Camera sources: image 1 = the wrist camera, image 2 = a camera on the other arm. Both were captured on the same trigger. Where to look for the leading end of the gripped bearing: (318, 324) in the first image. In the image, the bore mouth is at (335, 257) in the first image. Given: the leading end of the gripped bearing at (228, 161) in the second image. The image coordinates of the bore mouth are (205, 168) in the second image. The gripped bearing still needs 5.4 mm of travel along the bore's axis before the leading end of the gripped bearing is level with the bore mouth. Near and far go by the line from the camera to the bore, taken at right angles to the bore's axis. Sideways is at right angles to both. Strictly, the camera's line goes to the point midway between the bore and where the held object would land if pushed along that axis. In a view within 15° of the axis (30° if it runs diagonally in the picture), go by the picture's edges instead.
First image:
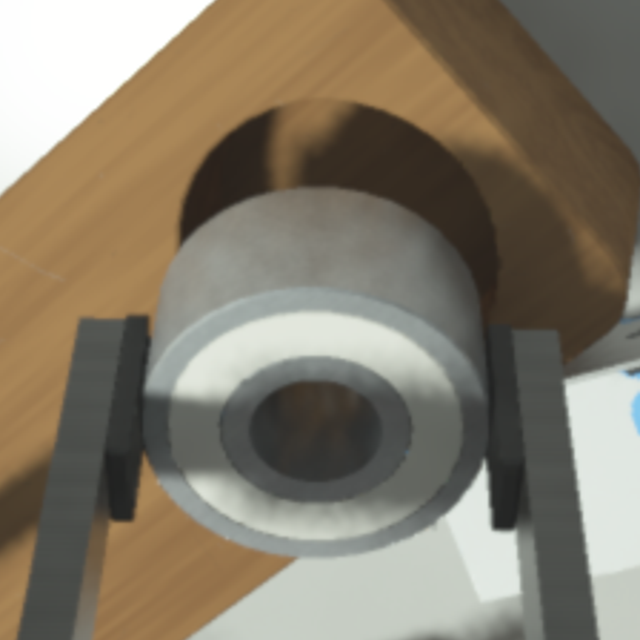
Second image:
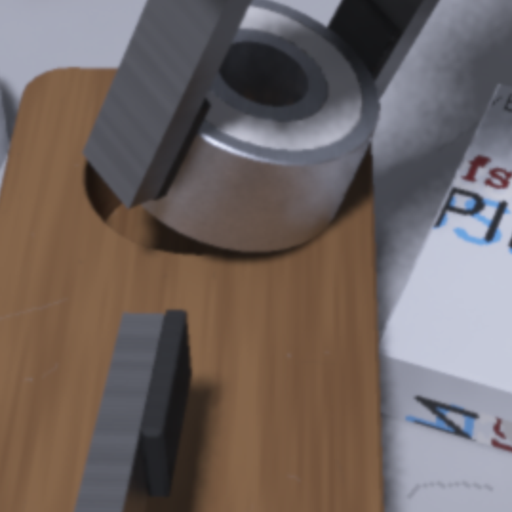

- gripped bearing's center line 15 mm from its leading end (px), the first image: (316, 415)
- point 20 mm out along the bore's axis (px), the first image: (292, 333)
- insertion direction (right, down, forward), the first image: [0.20, -0.31, 0.93]
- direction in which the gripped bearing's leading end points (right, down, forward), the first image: [0.00, -0.53, 0.85]
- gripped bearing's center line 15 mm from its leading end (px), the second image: (258, 86)
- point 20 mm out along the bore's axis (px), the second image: (201, 63)
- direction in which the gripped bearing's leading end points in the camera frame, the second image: [-0.36, 0.69, 0.62]
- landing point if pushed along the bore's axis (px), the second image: (228, 188)
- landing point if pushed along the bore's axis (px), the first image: (329, 304)
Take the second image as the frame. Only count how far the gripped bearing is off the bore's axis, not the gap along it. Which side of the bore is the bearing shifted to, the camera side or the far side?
The camera side, 4.5 mm.
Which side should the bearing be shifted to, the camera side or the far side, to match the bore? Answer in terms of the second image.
The far side, 4.5 mm.
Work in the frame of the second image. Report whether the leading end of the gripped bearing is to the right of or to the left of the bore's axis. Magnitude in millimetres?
right, 3.3 mm
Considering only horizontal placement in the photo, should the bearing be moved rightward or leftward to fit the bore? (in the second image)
It should be moved leftward.
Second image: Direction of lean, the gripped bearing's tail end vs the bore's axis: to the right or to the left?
right
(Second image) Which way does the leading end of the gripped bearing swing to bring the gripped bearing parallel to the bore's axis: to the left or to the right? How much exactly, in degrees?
right, 17°
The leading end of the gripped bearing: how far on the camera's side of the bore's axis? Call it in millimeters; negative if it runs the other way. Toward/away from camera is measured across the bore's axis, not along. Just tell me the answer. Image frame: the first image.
-5.3
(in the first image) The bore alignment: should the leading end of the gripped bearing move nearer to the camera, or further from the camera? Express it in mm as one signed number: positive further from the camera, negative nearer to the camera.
-5.3
